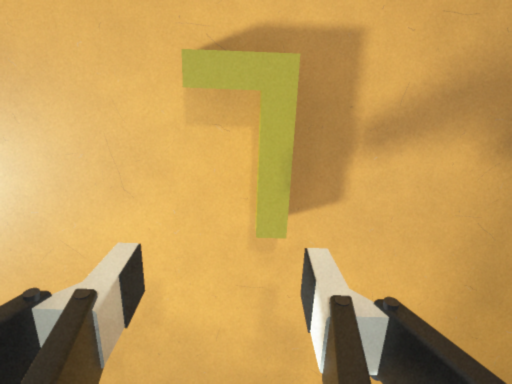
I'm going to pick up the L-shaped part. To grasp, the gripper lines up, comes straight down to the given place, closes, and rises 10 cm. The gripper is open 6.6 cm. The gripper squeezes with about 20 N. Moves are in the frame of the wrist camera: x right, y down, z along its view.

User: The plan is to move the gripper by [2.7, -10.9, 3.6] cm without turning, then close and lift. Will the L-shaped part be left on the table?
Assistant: Yes

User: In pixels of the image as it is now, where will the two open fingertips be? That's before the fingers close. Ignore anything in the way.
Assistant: [217, 40] and [344, 45]

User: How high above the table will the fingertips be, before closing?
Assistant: 1.6 cm

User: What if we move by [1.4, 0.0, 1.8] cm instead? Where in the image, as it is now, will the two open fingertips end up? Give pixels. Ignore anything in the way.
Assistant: [187, 259] and [327, 262]

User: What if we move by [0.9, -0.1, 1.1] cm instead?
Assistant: [172, 259] and [320, 263]

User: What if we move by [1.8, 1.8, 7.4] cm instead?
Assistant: [210, 270] and [315, 273]

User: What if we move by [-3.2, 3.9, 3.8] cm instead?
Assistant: [105, 325] and [231, 328]

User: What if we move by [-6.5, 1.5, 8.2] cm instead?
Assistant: [84, 263] and [185, 266]

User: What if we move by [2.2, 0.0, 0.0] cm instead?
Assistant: [195, 267] and [354, 271]

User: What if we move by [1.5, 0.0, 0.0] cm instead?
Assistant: [179, 267] and [338, 271]

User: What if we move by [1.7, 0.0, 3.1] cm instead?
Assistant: [197, 253] and [327, 257]
